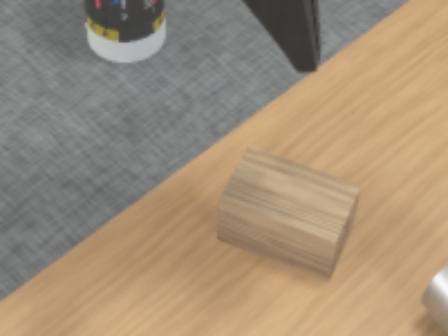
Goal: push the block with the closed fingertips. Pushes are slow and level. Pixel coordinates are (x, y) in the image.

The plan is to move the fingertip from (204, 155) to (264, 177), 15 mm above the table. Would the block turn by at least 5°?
Yes.
